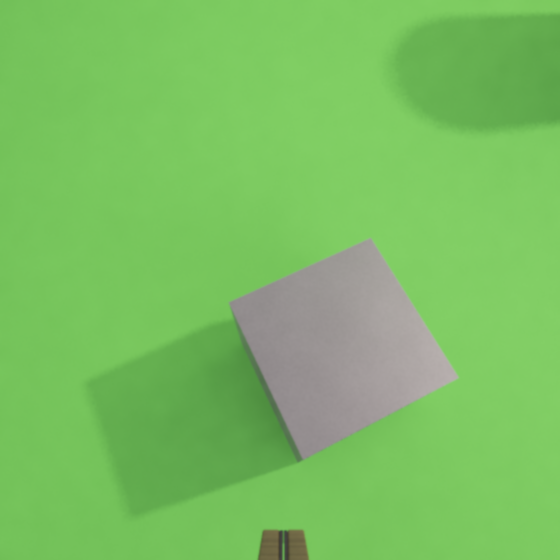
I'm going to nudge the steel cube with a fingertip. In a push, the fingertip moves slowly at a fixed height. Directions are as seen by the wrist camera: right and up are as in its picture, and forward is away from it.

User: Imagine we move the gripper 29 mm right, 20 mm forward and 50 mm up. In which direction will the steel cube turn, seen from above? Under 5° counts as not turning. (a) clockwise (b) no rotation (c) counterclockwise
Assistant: c

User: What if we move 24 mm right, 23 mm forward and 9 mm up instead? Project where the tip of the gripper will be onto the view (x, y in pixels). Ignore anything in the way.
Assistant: [359, 475]
